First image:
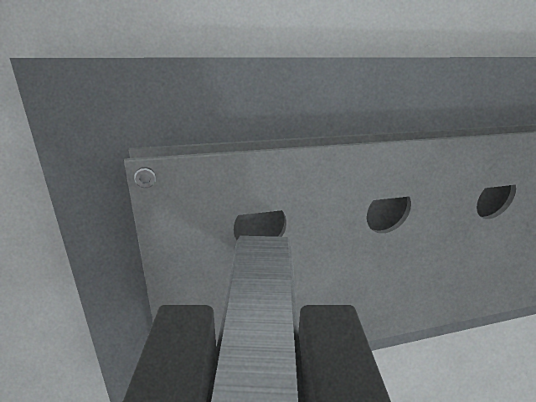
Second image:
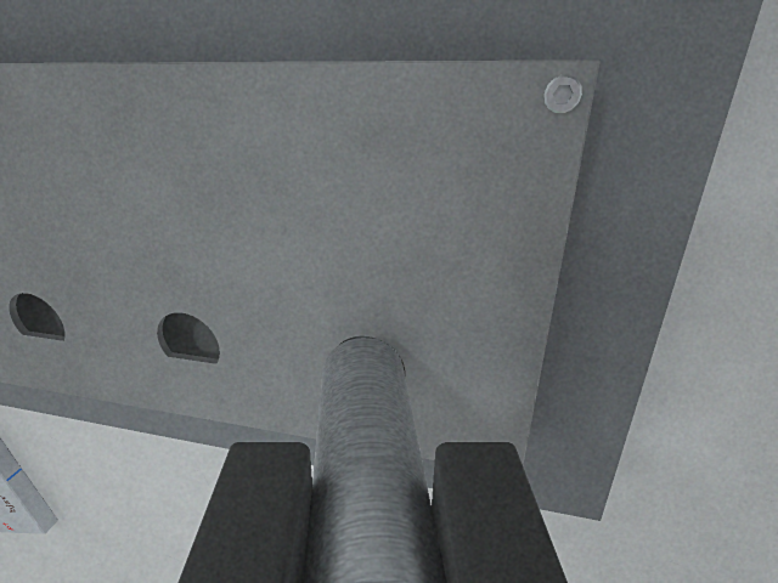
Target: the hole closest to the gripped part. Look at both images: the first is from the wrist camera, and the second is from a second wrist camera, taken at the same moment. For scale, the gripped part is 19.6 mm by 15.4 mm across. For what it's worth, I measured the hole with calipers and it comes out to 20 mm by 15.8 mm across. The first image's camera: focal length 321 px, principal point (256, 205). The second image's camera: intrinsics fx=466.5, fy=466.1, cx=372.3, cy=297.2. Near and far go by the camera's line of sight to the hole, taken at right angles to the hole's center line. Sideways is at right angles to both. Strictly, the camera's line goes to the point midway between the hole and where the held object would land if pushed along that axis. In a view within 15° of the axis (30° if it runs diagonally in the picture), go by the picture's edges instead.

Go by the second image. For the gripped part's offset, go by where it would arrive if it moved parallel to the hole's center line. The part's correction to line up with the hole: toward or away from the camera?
Away
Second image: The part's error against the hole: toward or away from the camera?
Toward
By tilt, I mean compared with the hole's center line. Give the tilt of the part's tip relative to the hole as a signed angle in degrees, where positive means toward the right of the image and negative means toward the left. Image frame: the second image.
-15°
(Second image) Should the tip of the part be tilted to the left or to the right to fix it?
The tip should be tilted to the right.
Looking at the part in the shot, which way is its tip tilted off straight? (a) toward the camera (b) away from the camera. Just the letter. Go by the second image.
b
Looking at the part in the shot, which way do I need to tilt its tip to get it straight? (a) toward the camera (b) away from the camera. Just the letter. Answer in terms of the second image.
a
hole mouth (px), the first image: (260, 226)
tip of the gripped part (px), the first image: (263, 249)
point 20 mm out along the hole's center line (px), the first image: (276, 256)
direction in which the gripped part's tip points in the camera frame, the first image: [0.05, -0.46, 0.89]
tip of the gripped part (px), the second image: (363, 373)
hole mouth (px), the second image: (367, 369)
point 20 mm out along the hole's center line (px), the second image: (345, 419)
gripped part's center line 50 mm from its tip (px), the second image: (373, 564)
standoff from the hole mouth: 0.0084 m
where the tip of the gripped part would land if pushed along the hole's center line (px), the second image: (371, 355)
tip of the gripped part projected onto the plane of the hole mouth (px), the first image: (257, 238)
